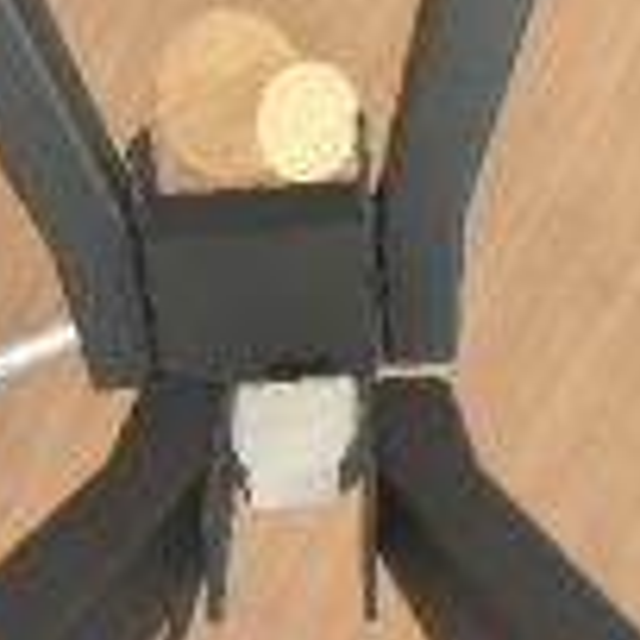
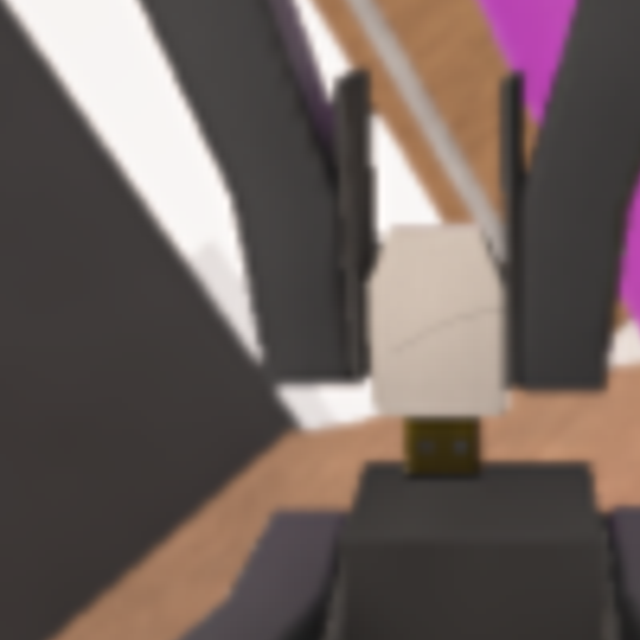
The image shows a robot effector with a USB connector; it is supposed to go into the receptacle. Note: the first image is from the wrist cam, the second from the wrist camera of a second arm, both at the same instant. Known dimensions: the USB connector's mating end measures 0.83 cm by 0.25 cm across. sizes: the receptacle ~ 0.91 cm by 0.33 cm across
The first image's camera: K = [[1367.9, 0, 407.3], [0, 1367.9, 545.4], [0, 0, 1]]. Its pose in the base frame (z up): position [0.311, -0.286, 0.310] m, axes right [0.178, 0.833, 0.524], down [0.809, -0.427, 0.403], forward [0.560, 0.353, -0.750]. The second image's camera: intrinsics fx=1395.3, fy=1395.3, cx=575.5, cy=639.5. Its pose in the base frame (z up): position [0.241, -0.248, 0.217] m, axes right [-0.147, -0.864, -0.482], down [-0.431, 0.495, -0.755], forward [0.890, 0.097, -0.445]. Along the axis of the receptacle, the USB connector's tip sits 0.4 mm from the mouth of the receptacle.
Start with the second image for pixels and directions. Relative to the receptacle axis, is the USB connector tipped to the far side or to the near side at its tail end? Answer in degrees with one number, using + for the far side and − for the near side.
0.0

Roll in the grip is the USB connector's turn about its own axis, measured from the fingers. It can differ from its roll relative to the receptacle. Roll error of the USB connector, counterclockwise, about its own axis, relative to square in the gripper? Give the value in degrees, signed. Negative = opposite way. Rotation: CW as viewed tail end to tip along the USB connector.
5.5
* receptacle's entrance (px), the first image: [299, 372]
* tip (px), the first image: [300, 376]
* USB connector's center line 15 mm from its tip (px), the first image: [297, 438]
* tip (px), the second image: [444, 471]
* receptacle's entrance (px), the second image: [444, 475]
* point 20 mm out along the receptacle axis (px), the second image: [437, 287]
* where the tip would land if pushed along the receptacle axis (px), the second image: [444, 474]
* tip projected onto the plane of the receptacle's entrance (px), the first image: [300, 375]
